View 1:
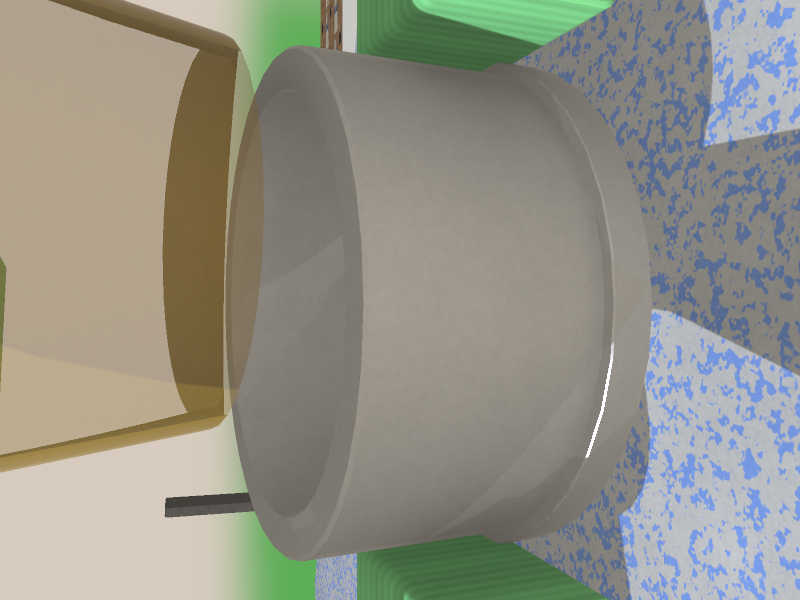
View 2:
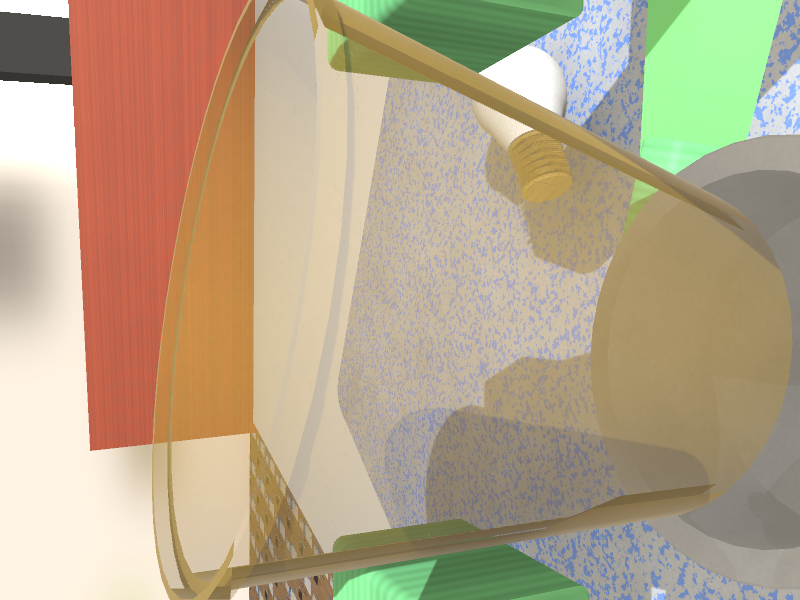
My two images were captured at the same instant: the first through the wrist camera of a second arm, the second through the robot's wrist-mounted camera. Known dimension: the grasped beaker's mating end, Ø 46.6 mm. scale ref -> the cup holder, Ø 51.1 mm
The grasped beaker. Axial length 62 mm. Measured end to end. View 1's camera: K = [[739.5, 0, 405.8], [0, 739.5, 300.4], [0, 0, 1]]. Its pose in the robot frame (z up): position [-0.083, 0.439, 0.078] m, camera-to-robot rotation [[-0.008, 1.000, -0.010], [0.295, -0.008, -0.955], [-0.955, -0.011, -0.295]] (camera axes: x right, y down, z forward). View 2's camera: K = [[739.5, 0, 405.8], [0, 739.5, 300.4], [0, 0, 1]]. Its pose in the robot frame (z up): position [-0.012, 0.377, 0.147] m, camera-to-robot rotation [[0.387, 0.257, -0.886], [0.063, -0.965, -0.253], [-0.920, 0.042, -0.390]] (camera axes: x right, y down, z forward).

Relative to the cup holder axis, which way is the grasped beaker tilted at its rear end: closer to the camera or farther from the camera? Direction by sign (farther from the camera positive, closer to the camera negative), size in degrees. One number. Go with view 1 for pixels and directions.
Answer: -3.4

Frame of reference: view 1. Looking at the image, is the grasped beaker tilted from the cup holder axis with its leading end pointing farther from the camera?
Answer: yes

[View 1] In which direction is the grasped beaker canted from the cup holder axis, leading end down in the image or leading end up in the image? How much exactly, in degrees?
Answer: down, 1.0 deg

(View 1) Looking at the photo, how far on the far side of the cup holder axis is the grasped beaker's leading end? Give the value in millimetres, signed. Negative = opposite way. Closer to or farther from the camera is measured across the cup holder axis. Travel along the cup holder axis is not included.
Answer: 2.7

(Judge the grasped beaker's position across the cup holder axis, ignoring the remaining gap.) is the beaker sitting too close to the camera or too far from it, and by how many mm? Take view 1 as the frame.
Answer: too far from the camera, 2.7 mm
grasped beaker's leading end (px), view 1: (205, 234)
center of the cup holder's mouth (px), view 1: (273, 303)
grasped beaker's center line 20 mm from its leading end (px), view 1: (19, 224)
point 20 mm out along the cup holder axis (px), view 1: (97, 303)
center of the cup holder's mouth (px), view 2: (733, 355)
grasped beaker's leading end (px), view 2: (645, 348)
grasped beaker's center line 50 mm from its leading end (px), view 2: (317, 297)
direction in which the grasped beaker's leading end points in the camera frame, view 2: [0.89, 0.15, 0.43]
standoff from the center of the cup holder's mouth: 7.8 mm
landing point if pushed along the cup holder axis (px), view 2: (685, 351)
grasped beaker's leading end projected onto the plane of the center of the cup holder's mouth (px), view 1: (268, 237)

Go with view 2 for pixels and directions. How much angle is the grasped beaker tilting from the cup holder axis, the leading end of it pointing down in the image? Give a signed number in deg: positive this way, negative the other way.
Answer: 3.6

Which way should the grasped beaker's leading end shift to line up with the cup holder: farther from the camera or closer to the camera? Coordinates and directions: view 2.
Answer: closer

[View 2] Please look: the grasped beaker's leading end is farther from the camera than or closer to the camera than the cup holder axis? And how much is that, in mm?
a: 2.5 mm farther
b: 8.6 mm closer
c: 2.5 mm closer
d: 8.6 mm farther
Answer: d
